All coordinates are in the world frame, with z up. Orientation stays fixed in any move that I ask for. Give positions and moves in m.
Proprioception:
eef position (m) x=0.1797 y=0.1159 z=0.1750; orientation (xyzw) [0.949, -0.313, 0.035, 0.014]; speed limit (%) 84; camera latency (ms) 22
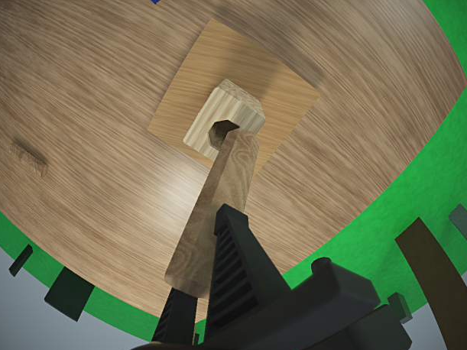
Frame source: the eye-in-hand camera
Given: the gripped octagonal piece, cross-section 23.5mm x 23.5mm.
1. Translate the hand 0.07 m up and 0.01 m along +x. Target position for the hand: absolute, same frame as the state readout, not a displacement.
x=0.1897 y=0.1159 z=0.2450
